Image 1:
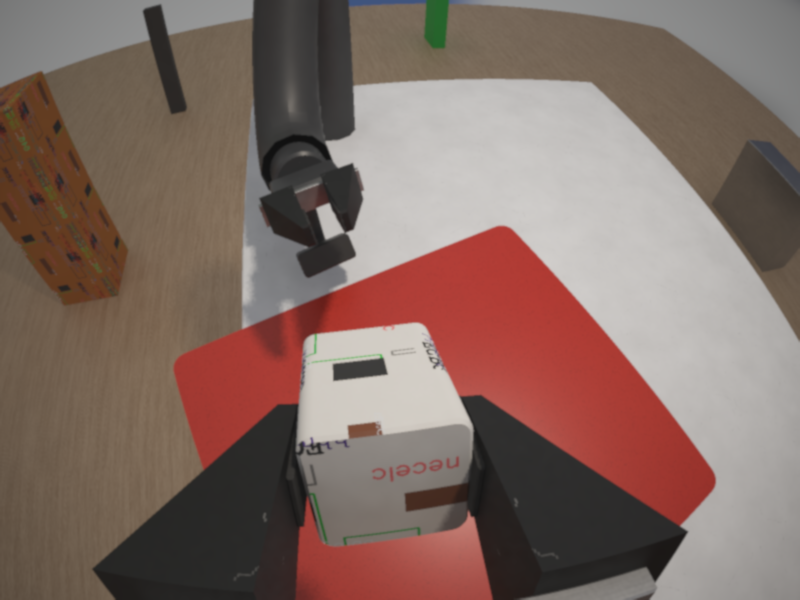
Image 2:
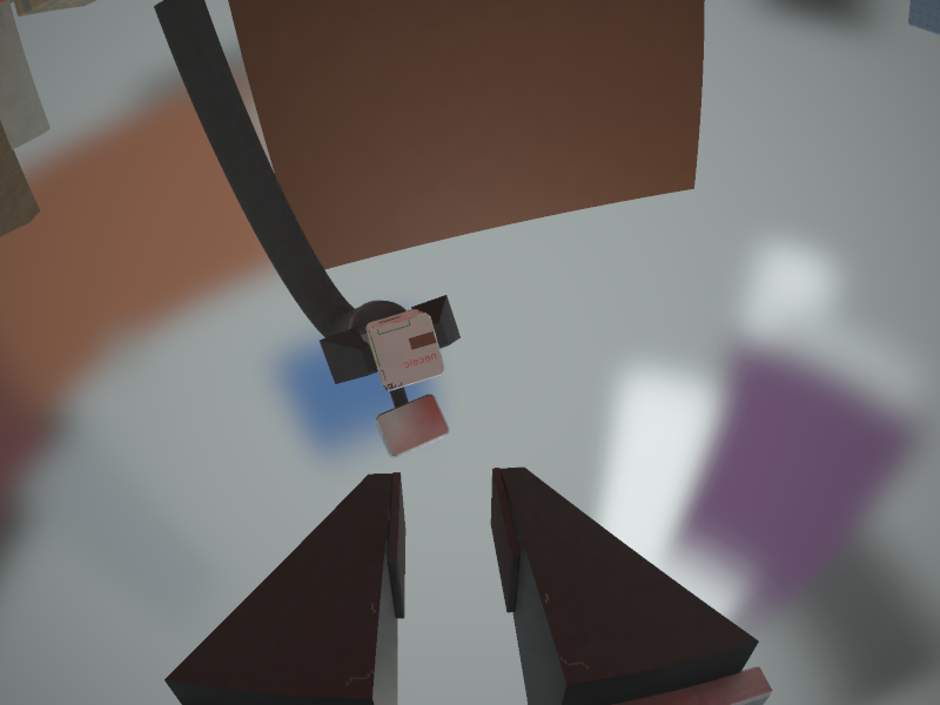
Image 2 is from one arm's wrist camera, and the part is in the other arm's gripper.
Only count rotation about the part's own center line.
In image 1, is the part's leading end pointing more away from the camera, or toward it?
away

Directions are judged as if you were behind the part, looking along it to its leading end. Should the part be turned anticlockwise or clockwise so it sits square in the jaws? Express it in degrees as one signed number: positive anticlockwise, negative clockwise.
-3
